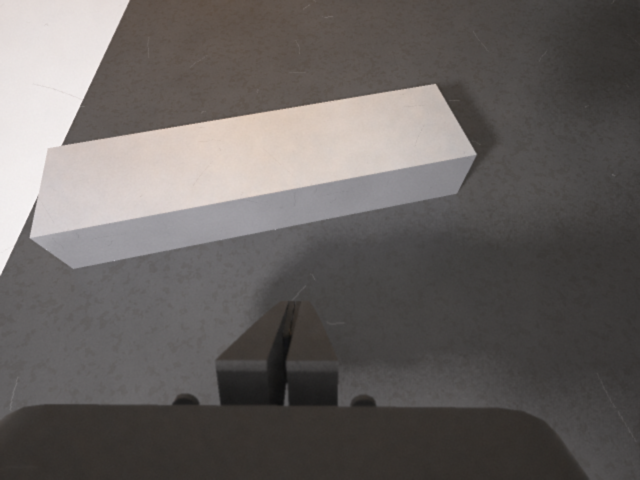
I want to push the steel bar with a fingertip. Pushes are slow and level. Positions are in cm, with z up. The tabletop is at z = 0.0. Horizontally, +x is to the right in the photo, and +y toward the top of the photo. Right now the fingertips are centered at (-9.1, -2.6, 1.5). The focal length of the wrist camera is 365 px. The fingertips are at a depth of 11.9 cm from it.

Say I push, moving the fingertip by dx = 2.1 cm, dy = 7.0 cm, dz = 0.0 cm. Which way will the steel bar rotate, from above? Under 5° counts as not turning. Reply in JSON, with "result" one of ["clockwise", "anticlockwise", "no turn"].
{"result": "anticlockwise"}
